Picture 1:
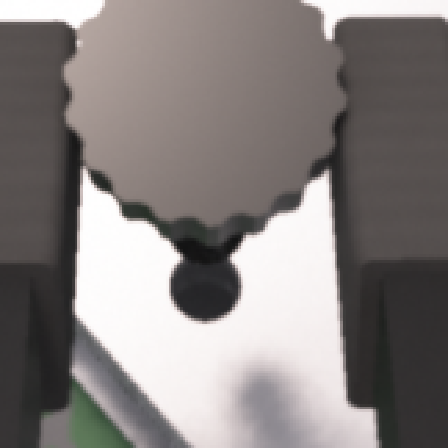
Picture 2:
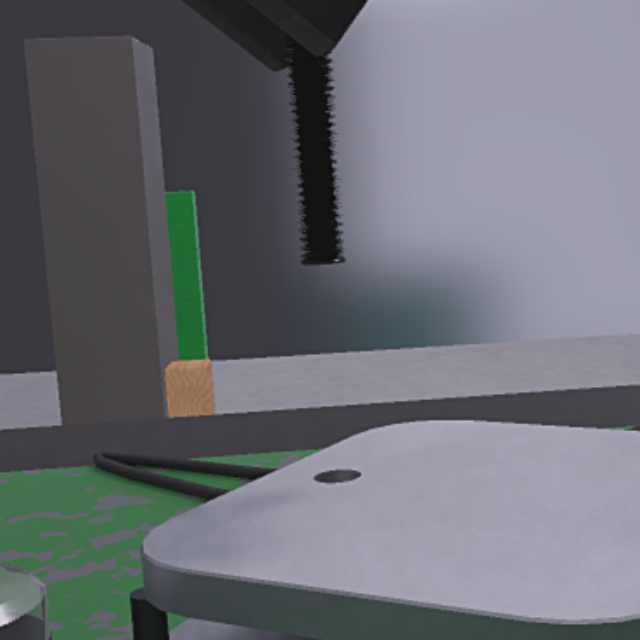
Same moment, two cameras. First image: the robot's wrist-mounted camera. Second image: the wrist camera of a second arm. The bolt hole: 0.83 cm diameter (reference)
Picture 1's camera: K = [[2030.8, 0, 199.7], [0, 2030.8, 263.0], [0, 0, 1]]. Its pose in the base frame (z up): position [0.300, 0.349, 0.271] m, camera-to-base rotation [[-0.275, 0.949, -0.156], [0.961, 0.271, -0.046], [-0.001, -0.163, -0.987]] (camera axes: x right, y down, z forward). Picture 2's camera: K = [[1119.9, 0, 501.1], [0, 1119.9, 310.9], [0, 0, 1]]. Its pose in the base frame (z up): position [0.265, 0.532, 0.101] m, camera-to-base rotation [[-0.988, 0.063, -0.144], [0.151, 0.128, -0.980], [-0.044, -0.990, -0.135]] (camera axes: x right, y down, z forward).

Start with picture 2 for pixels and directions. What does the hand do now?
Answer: It's lined up and straight, so slide it straight in.

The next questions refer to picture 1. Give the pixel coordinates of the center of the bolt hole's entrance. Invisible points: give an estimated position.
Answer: [205, 286]

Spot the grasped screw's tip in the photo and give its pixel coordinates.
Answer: [206, 225]

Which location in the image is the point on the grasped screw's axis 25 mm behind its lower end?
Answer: [205, 170]

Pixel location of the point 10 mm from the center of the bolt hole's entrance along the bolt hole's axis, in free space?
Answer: [205, 271]

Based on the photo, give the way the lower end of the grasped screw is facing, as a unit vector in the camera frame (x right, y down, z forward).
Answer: [0.00, 0.16, 0.99]

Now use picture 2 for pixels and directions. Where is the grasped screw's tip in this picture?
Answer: [323, 263]

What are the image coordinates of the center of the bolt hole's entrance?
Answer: [337, 476]

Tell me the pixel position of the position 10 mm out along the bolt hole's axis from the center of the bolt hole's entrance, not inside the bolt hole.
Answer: [333, 420]

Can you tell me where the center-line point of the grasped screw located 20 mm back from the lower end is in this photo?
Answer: [315, 143]

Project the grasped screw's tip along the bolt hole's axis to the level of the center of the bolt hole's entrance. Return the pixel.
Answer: [337, 476]

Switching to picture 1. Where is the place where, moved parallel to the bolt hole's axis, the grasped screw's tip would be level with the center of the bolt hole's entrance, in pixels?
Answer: [205, 286]
